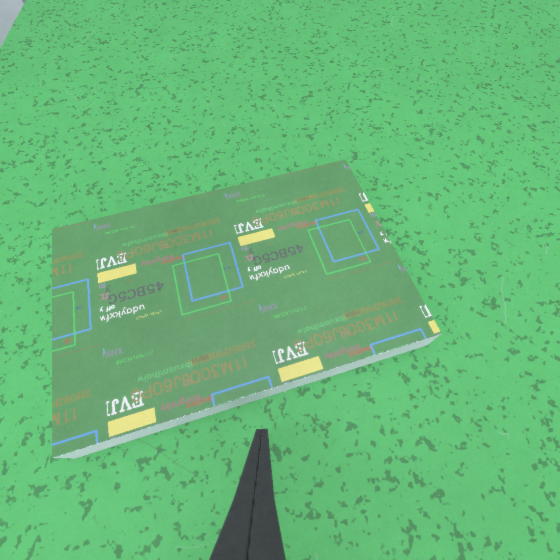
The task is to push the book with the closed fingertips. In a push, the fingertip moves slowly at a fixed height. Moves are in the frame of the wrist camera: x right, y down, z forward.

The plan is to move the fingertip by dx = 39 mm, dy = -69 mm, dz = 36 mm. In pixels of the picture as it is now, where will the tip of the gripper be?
(333, 287)

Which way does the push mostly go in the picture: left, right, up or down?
up

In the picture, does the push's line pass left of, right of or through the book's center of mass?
Right of it

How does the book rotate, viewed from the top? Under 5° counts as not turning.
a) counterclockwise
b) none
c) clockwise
a

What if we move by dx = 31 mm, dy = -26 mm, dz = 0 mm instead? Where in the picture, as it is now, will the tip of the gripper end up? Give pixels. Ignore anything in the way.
(327, 379)

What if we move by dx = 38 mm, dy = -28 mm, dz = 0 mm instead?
(342, 376)

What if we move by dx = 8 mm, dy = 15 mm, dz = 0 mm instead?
(279, 465)
